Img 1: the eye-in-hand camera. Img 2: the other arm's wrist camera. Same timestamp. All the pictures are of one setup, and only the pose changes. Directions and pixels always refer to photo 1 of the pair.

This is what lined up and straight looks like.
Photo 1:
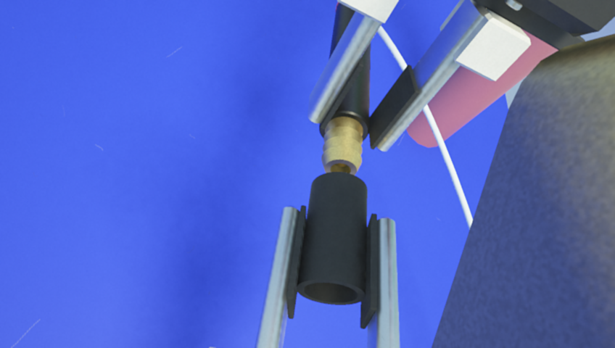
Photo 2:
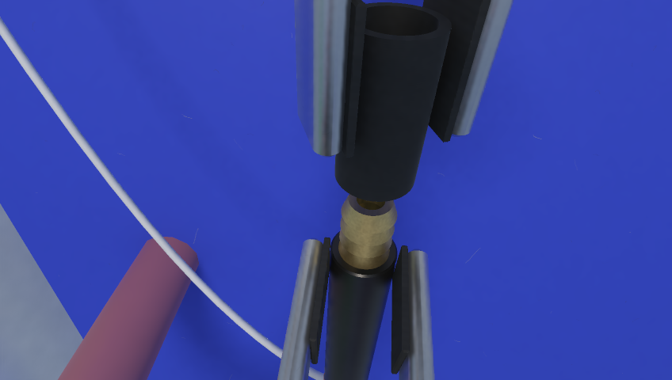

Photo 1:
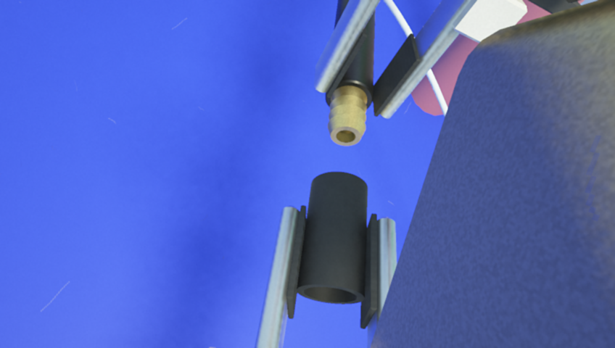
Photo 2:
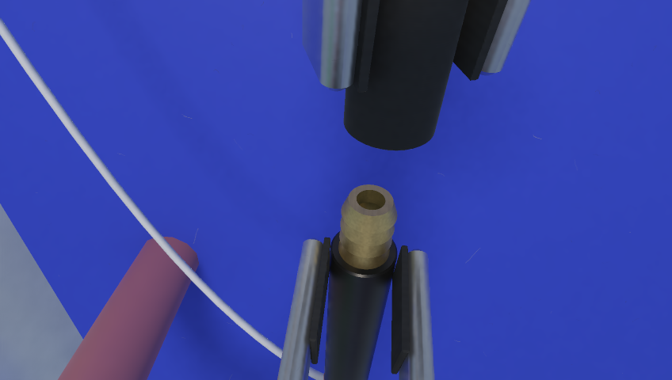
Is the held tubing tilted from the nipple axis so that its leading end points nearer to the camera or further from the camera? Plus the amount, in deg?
0°

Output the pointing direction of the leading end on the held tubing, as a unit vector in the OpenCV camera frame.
[0.13, -0.83, 0.54]

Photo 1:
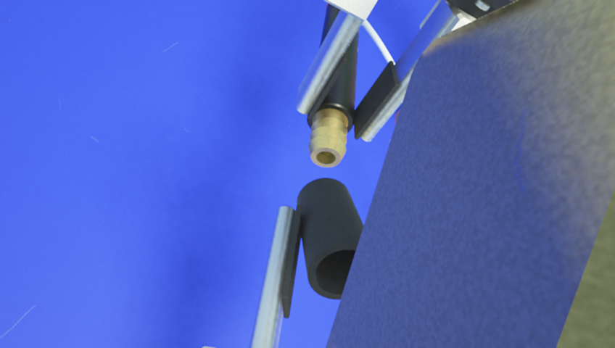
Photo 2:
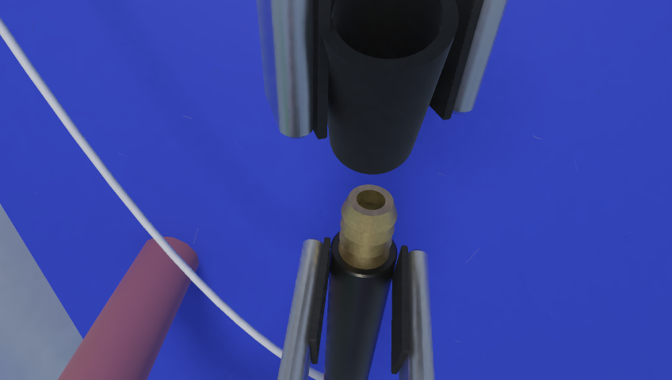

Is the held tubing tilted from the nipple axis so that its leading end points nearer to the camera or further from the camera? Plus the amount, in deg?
26° further

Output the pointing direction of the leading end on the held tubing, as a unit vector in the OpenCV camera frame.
[-0.10, -0.45, 0.89]

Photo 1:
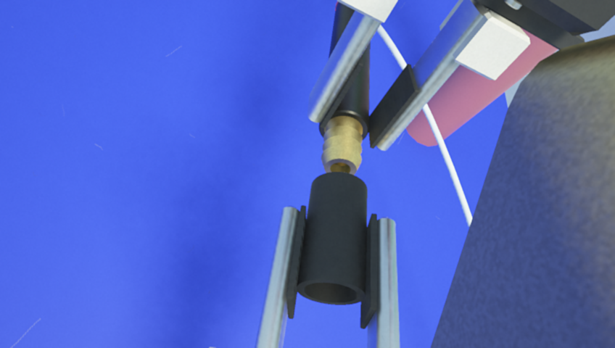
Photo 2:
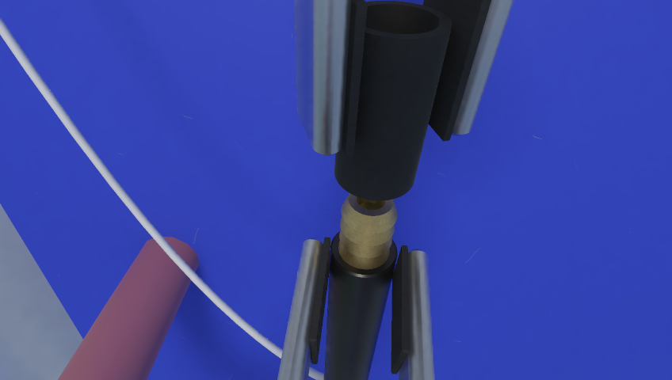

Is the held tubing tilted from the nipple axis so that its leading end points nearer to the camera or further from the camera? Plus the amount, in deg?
0°

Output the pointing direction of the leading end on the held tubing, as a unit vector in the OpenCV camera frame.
[0.13, -0.78, 0.61]

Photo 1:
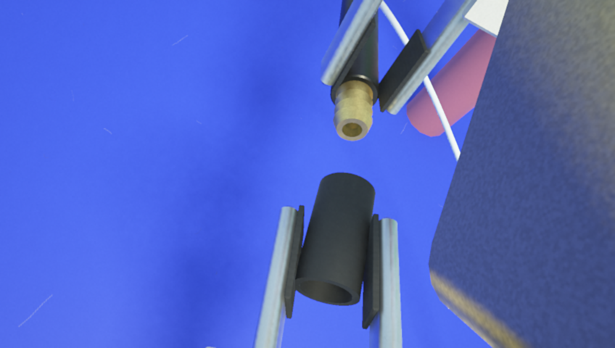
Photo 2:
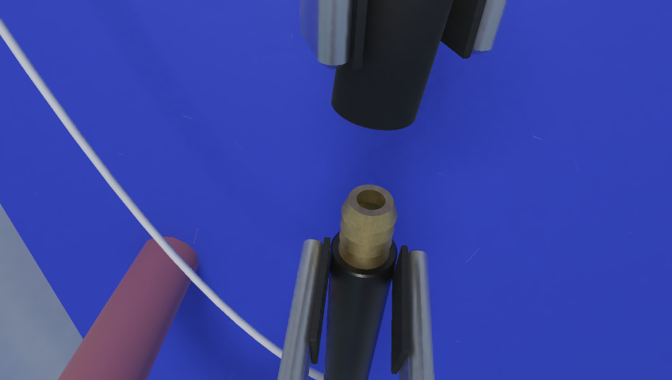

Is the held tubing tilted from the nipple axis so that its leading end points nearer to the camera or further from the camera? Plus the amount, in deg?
0°

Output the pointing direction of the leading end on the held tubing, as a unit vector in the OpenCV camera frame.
[0.24, -0.77, 0.59]

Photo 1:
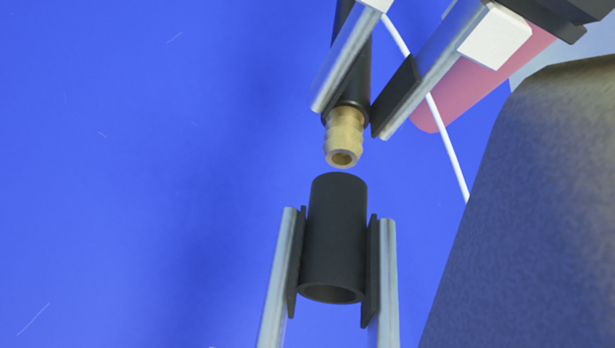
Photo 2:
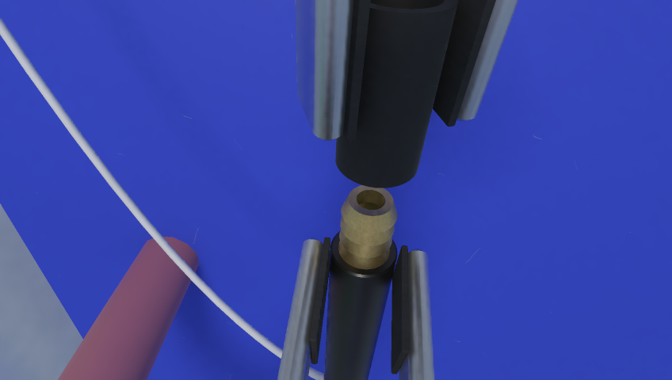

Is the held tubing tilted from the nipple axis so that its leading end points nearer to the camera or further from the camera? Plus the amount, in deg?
0°

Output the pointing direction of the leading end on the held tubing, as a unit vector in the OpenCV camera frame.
[0.13, -0.81, 0.58]
